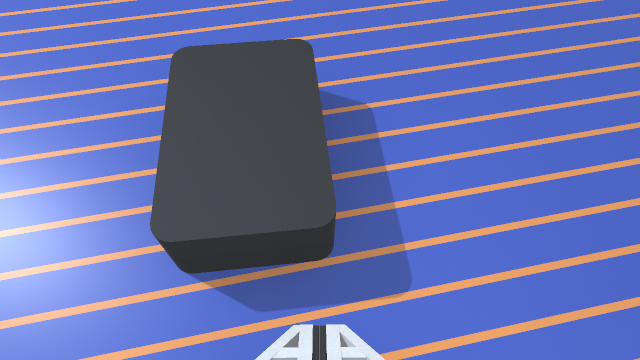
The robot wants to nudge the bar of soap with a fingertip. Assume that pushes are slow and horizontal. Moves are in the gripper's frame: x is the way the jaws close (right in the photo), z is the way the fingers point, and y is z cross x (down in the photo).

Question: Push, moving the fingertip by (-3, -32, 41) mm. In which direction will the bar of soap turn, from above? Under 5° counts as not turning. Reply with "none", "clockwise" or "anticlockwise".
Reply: anticlockwise

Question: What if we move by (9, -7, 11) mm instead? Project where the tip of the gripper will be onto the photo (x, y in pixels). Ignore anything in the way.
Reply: (352, 301)

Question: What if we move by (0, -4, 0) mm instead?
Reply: (319, 337)
